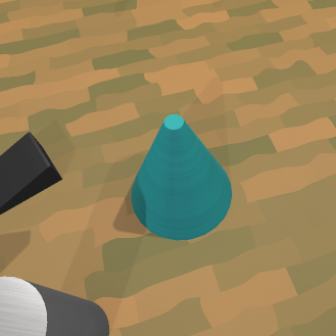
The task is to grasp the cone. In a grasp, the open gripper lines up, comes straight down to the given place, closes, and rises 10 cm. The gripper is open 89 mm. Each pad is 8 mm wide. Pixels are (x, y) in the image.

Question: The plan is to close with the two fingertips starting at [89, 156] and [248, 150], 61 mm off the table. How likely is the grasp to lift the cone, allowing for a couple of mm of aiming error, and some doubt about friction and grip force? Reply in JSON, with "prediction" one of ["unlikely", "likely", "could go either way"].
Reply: {"prediction": "could go either way"}
